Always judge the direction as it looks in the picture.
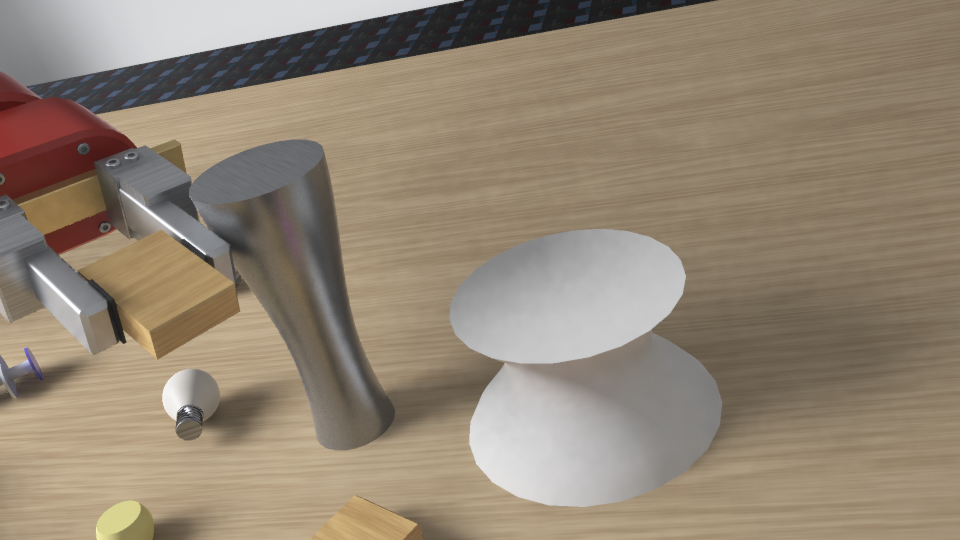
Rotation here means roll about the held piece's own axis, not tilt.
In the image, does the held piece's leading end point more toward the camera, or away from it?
toward
